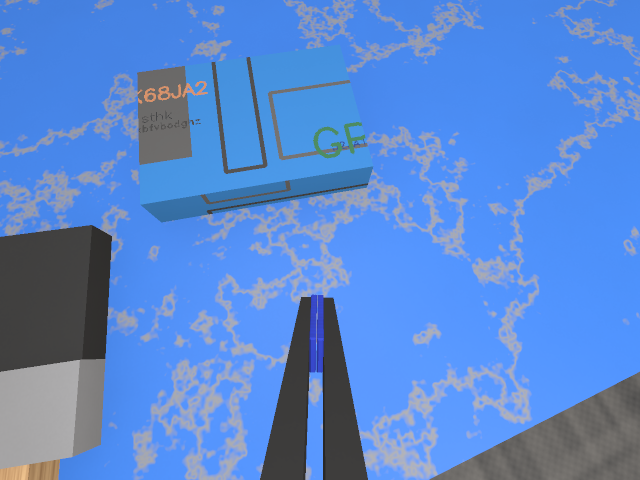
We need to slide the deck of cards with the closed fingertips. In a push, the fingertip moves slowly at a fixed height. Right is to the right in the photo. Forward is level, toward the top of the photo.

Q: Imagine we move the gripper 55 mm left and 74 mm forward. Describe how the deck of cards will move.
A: It slides, and turns clockwise by about 40° (seen from above).

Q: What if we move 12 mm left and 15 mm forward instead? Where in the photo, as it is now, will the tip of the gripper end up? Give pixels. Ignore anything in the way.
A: (283, 266)
